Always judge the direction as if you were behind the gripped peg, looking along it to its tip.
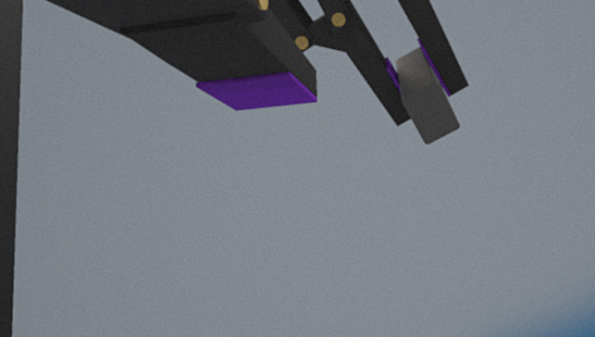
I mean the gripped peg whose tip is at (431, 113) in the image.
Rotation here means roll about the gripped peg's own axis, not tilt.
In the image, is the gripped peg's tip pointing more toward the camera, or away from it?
toward
